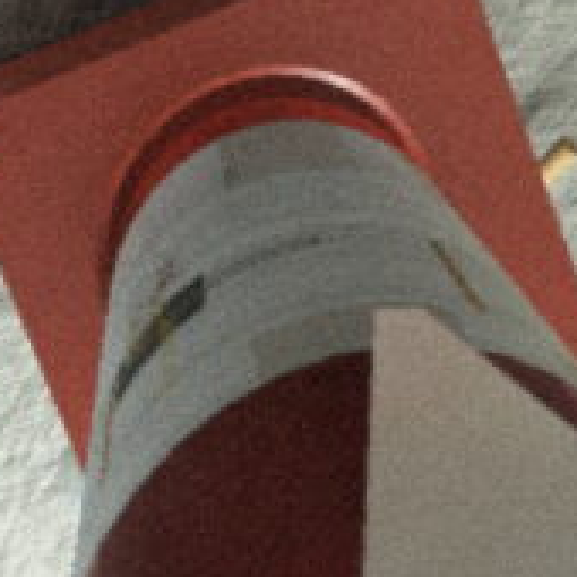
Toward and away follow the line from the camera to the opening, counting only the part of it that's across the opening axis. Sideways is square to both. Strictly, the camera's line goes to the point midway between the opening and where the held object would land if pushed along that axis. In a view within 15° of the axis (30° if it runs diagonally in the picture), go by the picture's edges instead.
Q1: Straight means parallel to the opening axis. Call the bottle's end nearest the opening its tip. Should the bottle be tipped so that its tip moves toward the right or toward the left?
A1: Its tip should move toward the left.
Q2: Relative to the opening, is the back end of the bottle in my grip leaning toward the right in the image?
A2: No
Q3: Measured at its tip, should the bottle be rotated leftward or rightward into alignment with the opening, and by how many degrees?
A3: Leftward, 6°
